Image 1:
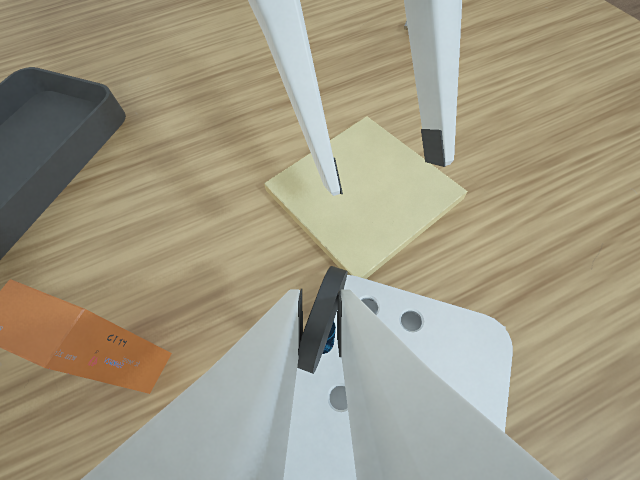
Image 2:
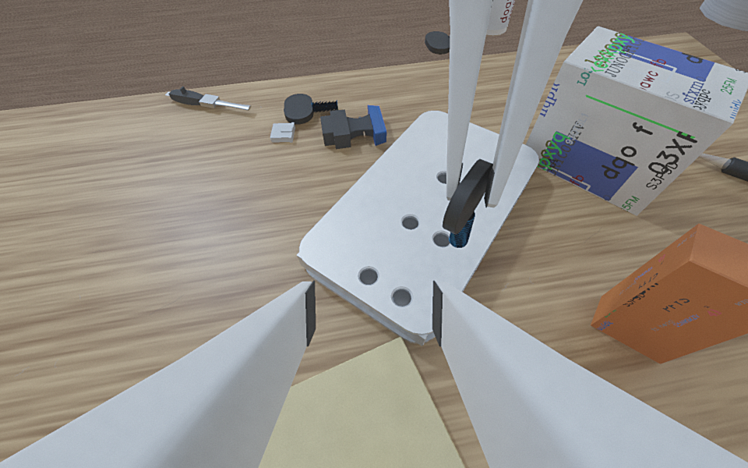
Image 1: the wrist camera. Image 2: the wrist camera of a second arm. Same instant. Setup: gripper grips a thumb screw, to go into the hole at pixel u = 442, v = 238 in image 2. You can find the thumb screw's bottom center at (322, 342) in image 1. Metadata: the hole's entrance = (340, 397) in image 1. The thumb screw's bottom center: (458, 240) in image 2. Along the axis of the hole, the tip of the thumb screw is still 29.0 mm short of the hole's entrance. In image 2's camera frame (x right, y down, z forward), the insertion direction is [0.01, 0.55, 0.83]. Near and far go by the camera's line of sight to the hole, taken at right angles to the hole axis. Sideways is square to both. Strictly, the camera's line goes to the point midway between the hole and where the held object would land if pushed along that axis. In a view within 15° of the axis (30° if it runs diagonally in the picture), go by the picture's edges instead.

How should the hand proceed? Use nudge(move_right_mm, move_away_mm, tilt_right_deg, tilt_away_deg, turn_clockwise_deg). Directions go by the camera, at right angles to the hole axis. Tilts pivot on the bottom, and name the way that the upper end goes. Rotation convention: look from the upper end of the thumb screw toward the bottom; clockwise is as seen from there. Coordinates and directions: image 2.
nudge(-8.8, 17.7, 3, 0, 0)
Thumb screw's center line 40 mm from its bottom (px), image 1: (323, 313)
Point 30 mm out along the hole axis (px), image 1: (340, 389)
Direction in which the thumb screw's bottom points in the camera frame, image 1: [0.00, 0.49, 0.87]
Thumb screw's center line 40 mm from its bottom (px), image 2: (470, 189)
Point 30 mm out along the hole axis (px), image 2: (450, 209)
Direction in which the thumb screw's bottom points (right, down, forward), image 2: [0.07, 0.56, 0.82]
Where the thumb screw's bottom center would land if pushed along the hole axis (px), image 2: (449, 266)
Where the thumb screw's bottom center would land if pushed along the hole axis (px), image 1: (325, 356)
